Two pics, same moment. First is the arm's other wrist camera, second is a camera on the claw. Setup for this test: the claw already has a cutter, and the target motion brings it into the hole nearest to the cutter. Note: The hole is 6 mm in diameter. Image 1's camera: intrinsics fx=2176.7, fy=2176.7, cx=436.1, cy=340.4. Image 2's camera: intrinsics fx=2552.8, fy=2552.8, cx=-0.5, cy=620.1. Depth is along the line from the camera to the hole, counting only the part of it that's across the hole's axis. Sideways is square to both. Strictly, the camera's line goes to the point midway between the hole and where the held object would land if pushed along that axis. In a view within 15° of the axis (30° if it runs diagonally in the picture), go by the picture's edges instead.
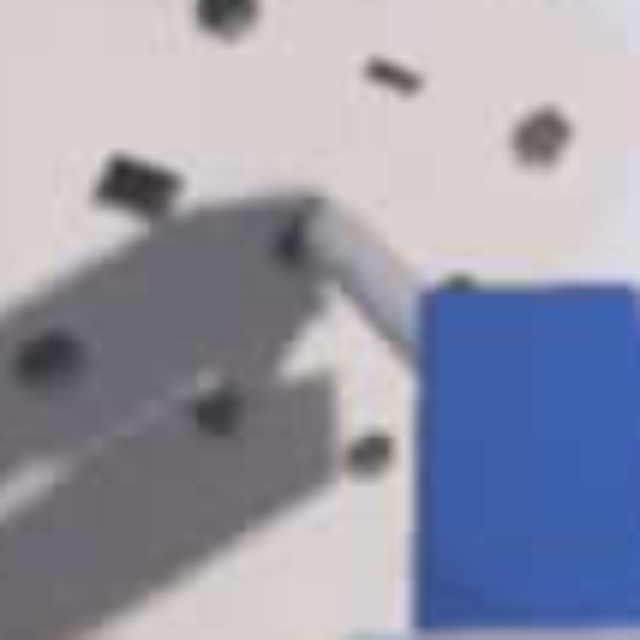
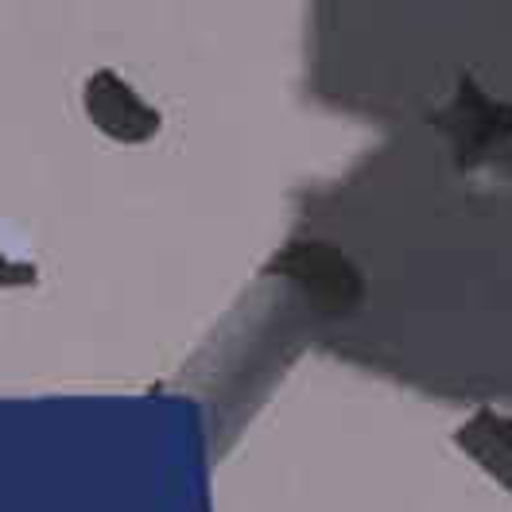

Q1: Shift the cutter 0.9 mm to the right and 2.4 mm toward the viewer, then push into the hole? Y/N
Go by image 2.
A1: No. Tilt the cutter's rear end 3° away from the viewer, pivoting on its leading end. Then make that move, and guide it straight in.
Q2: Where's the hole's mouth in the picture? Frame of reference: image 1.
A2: [304, 248]
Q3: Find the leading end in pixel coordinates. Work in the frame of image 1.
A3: [330, 232]
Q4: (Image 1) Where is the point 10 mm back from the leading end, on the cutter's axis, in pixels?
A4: [383, 289]
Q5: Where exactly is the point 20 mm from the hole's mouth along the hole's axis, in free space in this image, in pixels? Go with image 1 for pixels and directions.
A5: [410, 356]
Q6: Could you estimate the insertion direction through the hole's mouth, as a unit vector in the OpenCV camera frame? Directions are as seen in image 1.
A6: [-0.46, -0.45, 0.77]
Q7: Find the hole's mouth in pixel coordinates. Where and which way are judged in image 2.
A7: [319, 281]
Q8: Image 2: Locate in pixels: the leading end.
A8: [281, 309]
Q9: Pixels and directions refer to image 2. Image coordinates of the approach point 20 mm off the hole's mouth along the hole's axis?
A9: [193, 461]
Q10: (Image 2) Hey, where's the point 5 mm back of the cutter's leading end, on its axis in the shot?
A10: [252, 347]
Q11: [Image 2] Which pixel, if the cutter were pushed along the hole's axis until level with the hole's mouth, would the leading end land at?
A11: [290, 297]
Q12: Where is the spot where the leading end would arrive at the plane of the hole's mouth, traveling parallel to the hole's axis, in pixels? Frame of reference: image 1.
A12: [323, 225]
